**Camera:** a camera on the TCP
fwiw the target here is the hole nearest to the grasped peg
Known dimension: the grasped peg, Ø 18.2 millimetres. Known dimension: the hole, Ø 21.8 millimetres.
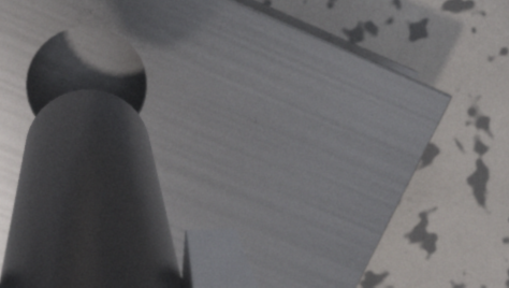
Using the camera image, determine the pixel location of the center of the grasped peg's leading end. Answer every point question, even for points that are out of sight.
(87, 147)
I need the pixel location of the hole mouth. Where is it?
(86, 85)
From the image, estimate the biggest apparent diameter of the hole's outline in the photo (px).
121
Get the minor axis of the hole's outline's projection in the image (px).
117
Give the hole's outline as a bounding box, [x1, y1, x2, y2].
[25, 26, 147, 144]
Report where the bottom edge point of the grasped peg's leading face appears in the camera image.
(88, 194)
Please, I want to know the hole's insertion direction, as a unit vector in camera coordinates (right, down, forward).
[-0.06, -0.18, 0.98]
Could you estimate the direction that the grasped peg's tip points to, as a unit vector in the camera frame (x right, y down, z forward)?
[-0.06, -0.18, 0.98]
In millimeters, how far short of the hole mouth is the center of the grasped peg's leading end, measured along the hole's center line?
Hard to tell from nearly end-on: probably 28 to 47 mm. A look from the side would help.
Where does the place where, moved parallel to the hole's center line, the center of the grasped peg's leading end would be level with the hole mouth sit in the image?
(86, 90)
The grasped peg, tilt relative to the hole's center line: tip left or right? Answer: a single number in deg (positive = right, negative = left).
0
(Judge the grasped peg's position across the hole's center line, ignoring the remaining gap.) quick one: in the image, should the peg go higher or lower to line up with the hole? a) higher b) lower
a
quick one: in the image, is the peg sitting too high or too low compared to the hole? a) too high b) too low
b
